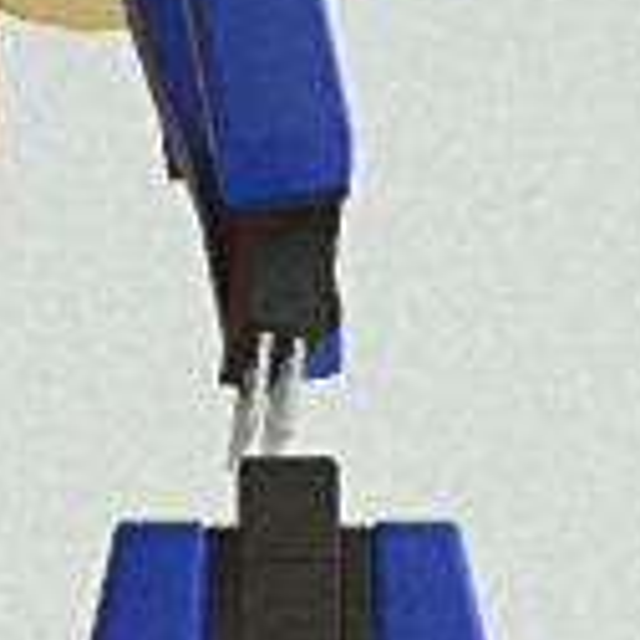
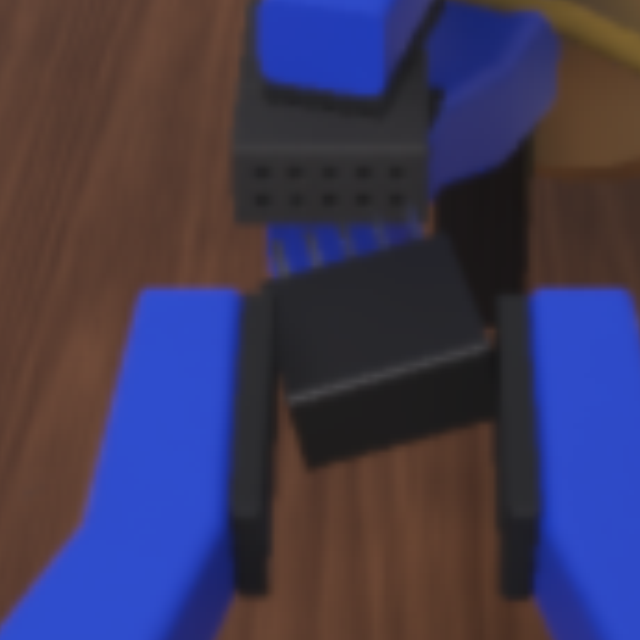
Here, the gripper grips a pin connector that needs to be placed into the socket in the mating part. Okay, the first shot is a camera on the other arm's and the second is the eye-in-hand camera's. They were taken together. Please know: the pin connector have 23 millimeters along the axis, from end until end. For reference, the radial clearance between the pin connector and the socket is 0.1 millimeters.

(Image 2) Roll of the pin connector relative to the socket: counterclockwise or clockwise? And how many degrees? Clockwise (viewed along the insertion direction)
counterclockwise, 11.9 degrees

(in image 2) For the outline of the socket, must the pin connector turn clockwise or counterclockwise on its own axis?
clockwise

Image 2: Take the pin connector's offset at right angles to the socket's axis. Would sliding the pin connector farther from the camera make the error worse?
Yes

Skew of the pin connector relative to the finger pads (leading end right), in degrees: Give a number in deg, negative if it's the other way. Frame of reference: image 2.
-9.4

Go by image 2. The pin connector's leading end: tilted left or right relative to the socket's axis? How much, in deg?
left, 9.1 degrees

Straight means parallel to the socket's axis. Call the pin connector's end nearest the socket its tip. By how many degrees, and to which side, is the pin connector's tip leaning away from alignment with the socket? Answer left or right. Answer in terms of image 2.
9.1 degrees, left

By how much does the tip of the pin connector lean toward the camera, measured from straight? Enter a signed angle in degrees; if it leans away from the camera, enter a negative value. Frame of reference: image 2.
-7.0°

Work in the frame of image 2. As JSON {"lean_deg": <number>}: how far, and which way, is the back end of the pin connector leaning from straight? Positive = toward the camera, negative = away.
{"lean_deg": 7.0}

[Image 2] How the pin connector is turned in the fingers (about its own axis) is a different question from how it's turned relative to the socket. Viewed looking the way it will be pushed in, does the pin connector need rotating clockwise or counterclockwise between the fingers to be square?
clockwise
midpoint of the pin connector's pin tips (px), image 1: [258, 453]
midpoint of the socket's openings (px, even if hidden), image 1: [288, 502]
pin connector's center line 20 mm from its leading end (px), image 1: [288, 214]
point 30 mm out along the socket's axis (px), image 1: [288, 178]
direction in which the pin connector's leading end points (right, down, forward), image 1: [-0.11, 0.96, -0.26]
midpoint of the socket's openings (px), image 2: [330, 189]
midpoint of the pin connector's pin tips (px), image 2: [345, 240]
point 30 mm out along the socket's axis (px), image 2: [319, 452]
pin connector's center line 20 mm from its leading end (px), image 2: [389, 383]
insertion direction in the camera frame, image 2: [0.02, -0.63, 0.78]
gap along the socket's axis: 3.5 mm
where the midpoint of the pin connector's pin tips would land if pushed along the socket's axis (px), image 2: [346, 213]
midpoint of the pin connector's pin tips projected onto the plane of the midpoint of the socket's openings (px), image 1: [258, 495]

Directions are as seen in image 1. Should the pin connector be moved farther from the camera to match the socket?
Yes

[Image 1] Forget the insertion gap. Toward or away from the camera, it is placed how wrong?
Too much toward the camera
